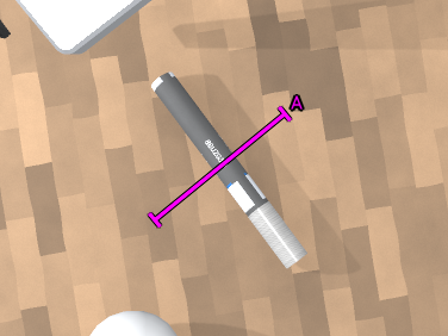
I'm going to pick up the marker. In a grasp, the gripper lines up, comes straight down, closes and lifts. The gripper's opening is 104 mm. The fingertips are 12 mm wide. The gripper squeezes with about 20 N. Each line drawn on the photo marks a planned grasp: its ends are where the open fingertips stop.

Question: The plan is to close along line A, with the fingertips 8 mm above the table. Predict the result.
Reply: It's held firmly, and lifts cleanly.
